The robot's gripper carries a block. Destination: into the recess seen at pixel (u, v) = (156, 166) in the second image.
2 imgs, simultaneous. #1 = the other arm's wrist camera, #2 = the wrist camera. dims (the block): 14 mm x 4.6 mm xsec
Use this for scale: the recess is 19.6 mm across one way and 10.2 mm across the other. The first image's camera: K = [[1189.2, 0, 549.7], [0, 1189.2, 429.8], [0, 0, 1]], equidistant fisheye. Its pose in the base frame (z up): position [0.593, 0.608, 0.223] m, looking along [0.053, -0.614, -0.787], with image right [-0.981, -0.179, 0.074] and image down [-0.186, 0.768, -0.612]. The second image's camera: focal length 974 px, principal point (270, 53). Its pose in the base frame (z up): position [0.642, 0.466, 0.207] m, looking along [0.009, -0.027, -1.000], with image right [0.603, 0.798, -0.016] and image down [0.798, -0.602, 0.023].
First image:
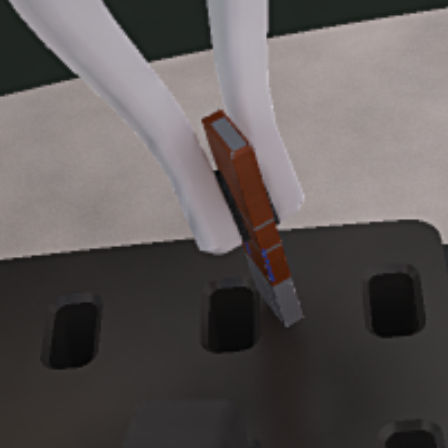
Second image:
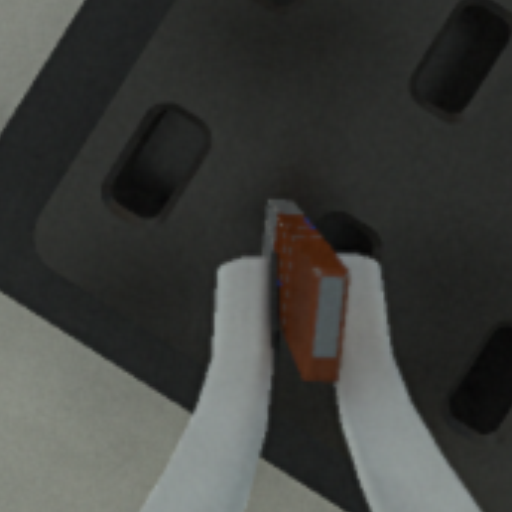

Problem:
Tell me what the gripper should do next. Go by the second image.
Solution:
Swing the block's tail end 7.6 degrees to the left, pivoting on its tip. Roll it 26.4 degrees clockwise, as seen from its tail end. Shift the block 21 mm to the left and 12 mm toward the top of the picture. Then push it straight in.
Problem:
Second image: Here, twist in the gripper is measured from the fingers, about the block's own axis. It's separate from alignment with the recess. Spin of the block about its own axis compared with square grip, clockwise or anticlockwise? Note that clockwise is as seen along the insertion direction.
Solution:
Clockwise
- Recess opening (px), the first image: (392, 299)
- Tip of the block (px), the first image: (280, 304)
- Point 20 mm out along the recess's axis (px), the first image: (390, 232)
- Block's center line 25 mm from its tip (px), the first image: (255, 227)
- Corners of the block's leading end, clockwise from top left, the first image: (259, 290), (274, 282), (302, 319), (287, 328)
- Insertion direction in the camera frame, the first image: [-0.07, 0.61, 0.79]
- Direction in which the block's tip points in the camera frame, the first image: [0.02, 0.54, 0.84]
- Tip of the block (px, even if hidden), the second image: (276, 238)
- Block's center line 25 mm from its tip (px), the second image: (296, 273)
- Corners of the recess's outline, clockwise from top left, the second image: (161, 104), (209, 135), (151, 227), (103, 196)
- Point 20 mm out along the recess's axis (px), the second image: (139, 183)
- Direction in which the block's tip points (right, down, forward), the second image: [-0.12, -0.02, 0.99]
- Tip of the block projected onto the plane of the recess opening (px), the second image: (276, 235)
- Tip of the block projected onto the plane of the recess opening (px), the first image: (281, 312)
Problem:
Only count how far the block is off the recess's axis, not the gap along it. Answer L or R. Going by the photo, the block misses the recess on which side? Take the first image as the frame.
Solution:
L
